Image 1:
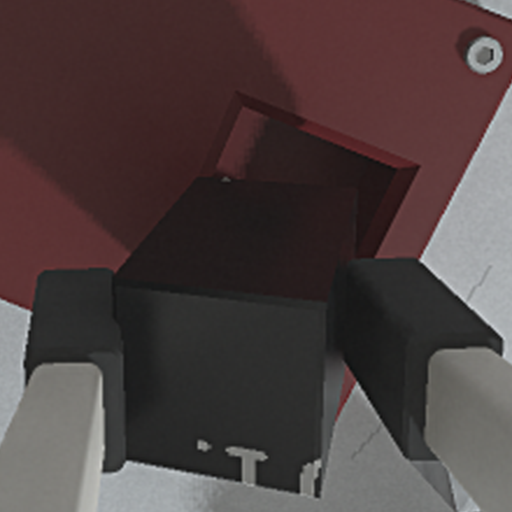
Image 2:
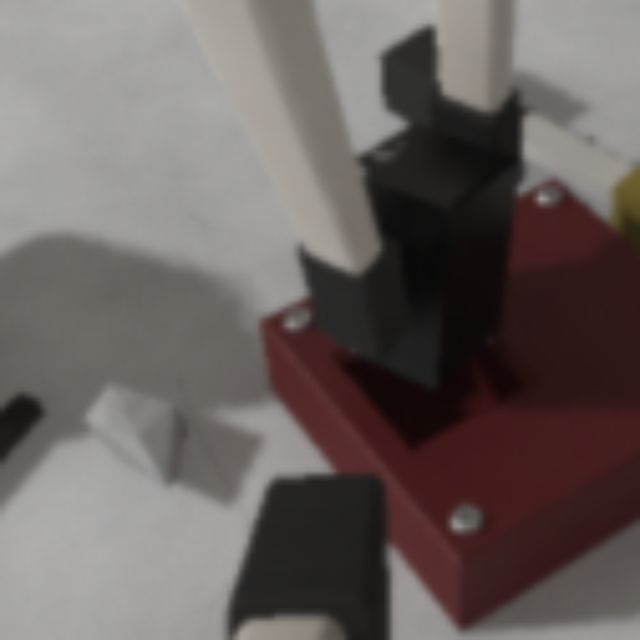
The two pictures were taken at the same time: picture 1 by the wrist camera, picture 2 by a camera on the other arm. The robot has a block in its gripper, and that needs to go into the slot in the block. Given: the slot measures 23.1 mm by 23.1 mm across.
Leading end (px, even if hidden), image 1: [274, 254]
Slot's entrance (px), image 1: [287, 215]
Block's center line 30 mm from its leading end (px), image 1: [226, 360]
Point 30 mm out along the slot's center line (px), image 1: [311, 304]
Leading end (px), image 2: [417, 339]
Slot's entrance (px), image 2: [434, 367]
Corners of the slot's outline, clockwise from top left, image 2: [344, 356], [451, 301], [526, 379], [416, 440]
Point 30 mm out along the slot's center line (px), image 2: [429, 245]
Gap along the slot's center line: 3 mm
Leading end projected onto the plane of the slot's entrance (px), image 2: [418, 350]
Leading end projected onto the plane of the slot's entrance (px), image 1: [273, 247]

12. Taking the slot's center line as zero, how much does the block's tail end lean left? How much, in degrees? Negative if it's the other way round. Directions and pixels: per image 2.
-6.4

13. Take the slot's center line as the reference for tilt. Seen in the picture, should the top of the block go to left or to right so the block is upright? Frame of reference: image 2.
left

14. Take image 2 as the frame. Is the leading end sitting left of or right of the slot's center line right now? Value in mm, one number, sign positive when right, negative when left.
-3

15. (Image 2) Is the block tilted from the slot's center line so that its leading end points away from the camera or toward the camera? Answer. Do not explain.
Toward

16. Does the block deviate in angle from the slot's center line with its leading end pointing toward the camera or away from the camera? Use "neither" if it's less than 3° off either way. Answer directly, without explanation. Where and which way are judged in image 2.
Toward

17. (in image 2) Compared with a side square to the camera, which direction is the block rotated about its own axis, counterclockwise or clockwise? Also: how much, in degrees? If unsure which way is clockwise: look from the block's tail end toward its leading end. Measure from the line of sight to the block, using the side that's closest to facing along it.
Clockwise, 30.9°

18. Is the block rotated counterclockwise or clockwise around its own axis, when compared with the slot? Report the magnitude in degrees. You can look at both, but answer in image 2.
Counterclockwise, 22.7°

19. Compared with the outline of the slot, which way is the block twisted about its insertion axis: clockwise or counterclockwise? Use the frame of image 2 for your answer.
It's twisted counterclockwise.

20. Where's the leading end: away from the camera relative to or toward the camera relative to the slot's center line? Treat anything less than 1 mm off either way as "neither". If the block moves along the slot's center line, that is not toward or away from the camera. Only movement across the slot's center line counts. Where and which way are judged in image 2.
Away

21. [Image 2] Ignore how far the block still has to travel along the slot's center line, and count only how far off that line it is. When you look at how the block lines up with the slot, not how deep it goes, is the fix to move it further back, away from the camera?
No

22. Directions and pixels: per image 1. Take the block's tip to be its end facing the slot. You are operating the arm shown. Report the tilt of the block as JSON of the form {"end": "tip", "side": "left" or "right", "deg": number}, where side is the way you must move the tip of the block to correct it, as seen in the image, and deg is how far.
{"end": "tip", "side": "left", "deg": 13.7}

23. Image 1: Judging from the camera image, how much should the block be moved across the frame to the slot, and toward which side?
3 mm toward the right

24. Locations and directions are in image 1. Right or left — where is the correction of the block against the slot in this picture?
Right
